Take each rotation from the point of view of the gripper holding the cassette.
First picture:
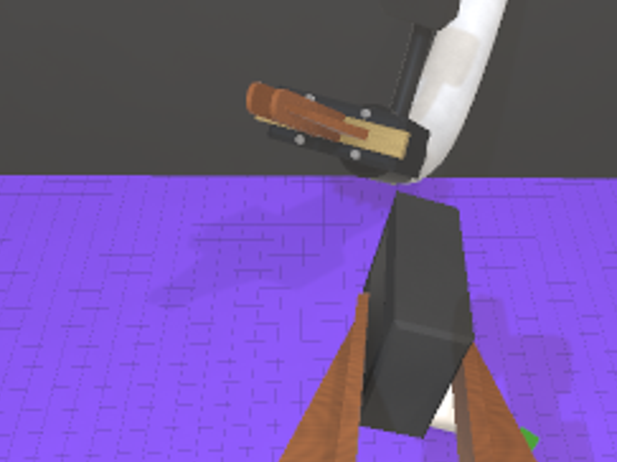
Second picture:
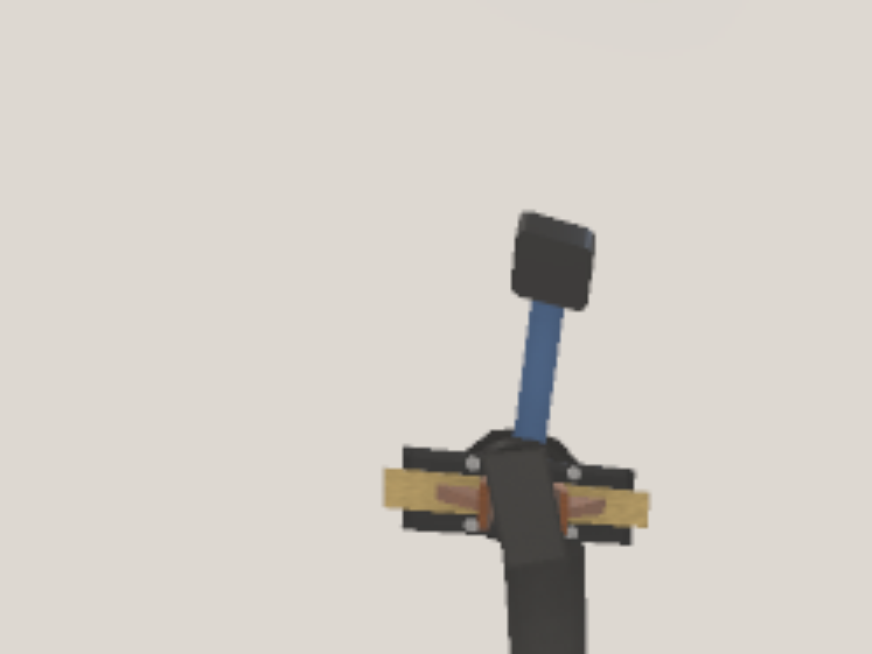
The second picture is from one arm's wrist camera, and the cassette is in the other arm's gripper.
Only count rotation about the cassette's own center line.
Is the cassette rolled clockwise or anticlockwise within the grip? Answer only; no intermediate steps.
clockwise
